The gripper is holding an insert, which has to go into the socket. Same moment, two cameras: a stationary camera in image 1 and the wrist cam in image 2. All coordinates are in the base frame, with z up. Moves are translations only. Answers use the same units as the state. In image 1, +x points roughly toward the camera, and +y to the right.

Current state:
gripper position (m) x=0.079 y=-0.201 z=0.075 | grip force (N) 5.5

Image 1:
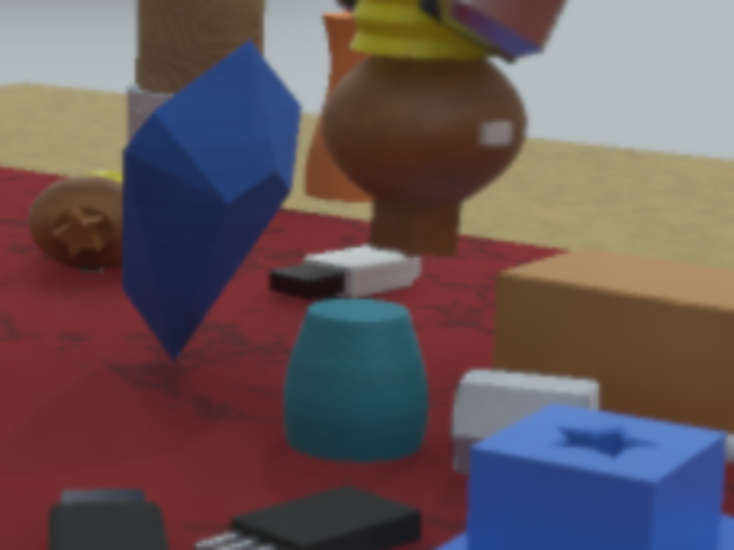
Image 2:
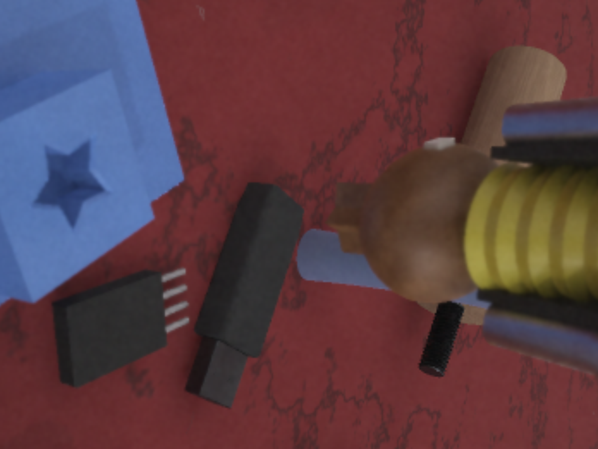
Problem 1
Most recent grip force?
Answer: 5.5 N
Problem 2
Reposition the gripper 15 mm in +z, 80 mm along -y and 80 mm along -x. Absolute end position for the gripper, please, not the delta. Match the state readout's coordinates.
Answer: x=-0.001 y=-0.281 z=0.090
